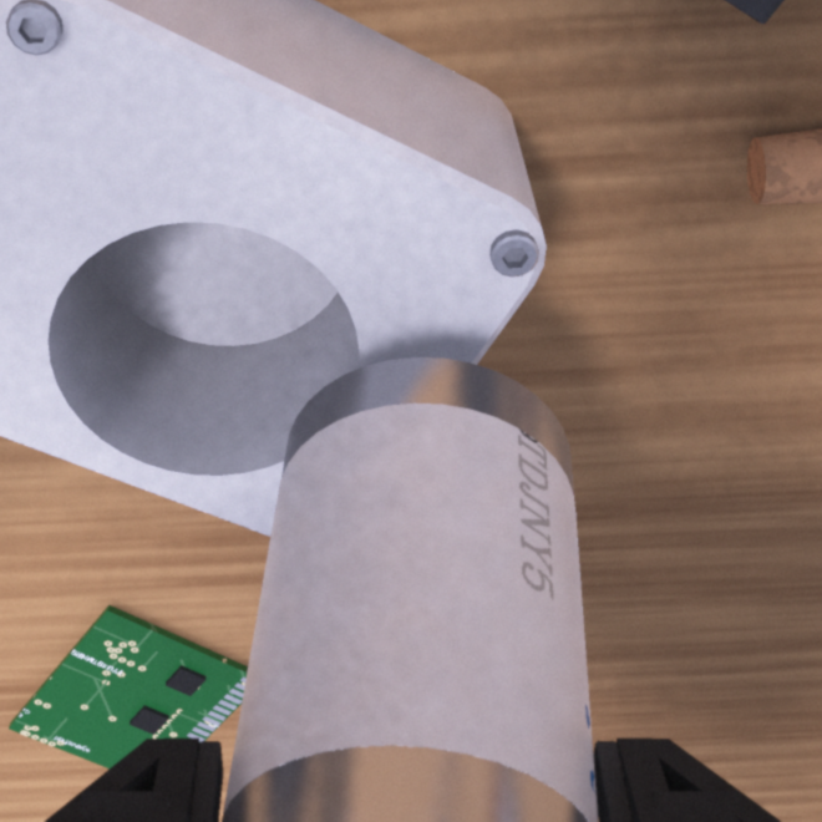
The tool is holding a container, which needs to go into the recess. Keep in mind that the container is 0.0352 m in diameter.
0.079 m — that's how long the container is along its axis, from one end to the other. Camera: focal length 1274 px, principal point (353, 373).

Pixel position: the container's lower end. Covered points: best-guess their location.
(427, 455)
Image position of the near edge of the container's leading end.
(436, 360)
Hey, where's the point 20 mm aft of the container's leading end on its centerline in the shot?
(421, 579)
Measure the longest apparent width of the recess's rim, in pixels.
311
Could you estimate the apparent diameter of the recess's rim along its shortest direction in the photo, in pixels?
251
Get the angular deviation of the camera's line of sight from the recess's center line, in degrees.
36
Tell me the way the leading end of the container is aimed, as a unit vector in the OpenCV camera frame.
[0.08, -0.65, 0.76]
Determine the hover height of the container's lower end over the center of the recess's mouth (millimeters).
10.5
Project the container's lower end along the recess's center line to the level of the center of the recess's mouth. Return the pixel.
(423, 404)
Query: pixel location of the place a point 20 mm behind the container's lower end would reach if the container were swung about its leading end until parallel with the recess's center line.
(438, 569)
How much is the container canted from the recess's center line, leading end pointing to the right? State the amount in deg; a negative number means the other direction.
5
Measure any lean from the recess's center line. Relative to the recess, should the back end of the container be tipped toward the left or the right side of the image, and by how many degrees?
Toward the right side, 5 degrees
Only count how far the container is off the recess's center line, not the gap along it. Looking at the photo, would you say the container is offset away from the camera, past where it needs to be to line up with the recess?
Yes
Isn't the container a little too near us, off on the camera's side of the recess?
No
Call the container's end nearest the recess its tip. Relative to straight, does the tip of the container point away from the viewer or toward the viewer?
toward
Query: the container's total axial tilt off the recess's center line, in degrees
7
